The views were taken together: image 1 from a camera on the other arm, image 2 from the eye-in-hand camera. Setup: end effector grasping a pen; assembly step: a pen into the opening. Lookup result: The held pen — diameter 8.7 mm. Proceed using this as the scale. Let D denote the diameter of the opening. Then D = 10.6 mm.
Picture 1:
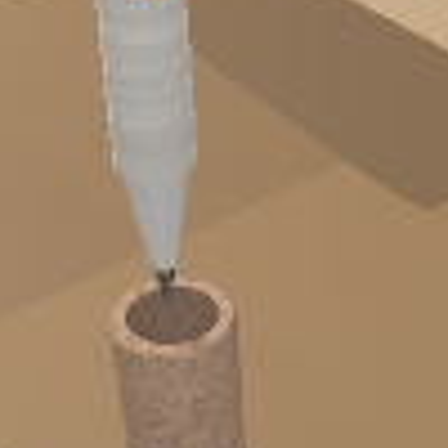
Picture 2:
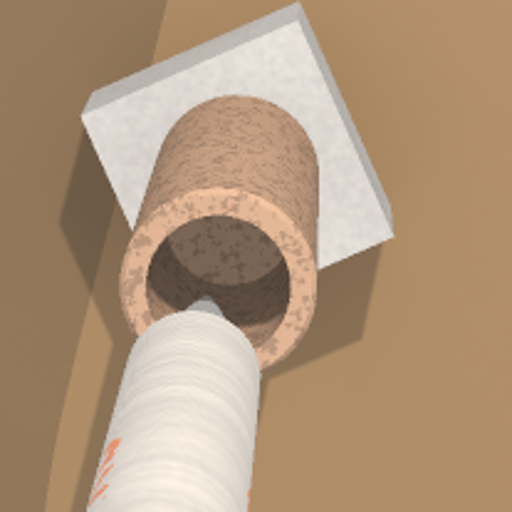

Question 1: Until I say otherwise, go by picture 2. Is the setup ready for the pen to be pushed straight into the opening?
Not yet. Move the pen 0.7 mm to the right. Then slide it straight in.
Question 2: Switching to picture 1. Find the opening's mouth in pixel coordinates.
(172, 314)
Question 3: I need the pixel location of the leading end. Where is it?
(167, 296)
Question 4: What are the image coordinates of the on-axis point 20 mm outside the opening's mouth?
(157, 165)
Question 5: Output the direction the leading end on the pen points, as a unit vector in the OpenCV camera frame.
[0.03, 0.81, 0.58]
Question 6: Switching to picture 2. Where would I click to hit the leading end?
(206, 301)
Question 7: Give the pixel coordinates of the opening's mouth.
(218, 287)
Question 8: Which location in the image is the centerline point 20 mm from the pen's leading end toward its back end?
(191, 385)
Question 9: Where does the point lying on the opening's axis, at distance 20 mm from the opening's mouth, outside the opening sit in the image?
(204, 365)
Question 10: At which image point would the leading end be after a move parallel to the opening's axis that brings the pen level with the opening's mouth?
(208, 290)
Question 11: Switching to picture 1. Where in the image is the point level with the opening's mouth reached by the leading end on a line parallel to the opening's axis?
(169, 318)
